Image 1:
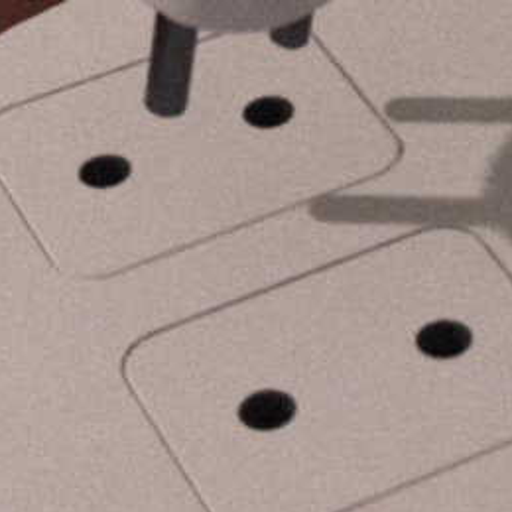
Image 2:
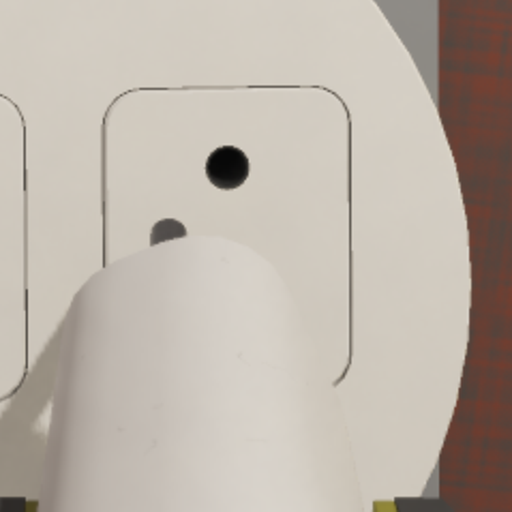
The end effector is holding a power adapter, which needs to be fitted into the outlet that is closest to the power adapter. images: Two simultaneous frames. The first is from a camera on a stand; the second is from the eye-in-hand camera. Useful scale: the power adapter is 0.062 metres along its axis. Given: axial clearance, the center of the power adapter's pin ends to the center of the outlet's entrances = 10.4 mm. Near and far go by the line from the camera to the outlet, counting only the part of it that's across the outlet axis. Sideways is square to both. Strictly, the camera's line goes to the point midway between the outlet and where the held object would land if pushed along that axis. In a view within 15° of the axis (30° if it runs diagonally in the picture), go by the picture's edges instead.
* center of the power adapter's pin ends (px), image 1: (228, 73)
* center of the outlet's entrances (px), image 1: (187, 141)
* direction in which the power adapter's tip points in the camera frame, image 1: [-0.21, 0.70, 0.69]
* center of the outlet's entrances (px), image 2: (227, 242)
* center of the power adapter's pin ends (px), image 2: (201, 299)
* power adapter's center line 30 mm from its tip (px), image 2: (208, 461)
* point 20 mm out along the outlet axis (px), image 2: (252, 287)
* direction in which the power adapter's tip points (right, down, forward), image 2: [0.02, -0.26, 0.97]
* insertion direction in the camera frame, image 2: [-0.07, -0.02, 1.00]
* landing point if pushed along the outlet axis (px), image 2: (191, 275)
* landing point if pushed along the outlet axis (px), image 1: (240, 152)
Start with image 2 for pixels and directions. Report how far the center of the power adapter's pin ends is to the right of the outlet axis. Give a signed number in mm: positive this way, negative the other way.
-5.9
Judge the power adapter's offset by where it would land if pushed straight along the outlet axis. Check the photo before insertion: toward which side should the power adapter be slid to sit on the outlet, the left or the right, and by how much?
The right, 5.9 mm
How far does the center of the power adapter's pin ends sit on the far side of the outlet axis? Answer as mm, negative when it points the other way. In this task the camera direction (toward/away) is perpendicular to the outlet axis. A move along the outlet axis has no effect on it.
1.8
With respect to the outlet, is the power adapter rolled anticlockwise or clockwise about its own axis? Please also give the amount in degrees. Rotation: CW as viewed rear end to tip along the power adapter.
anticlockwise, 24°
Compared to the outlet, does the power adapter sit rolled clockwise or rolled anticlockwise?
anticlockwise
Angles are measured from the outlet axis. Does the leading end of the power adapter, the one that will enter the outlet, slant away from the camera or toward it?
toward
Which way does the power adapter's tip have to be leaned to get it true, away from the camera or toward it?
Away
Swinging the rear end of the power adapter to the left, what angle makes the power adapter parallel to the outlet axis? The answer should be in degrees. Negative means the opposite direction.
-10
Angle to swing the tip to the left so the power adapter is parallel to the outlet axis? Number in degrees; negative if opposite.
10
